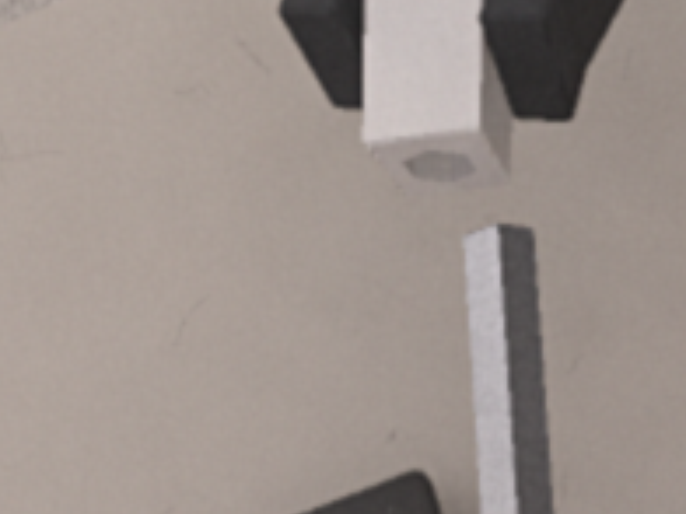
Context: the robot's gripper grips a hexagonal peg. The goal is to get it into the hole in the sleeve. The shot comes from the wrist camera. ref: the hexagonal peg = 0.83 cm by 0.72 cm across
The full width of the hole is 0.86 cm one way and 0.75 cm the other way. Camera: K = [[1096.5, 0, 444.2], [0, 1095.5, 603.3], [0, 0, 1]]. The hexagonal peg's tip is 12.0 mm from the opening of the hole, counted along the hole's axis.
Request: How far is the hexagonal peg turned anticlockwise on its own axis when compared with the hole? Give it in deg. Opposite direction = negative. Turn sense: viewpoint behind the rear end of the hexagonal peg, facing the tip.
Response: -10

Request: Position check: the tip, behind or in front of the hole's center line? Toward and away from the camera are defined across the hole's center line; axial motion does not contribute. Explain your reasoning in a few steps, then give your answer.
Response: Tip at [500, 238], hole at [439, 166]
Gap along the axis ≈ 12.0 mm
Pushed straight in, it lands at [501, 124]
Its miss has a component of 42.4 px toward the viewer
Scale that way ≈ 4.31 px/mm
Offset = 42.4 / 4.31 = 9.8 mm
=> in front

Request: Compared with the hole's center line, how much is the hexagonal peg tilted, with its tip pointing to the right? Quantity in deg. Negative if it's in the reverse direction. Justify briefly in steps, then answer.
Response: Tip at [500, 238]
20 mm back along its center line: [512, 427]
If it were straight, that would be at [497, 429]
The difference has a component of 14.8 px to the right
At about 9.81 px/mm, that's 14.8 / 9.81 = 1.5 mm
Its rear end leans asin(1.5 / 20) = 4° that way, so its tip points to the left
=> -4

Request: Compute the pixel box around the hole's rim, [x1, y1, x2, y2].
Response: [403, 150, 475, 182]

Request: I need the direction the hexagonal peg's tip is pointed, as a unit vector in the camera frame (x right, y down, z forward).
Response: [-0.06, -0.99, 0.09]

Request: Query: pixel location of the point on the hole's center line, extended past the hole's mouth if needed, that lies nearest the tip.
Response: [438, 271]
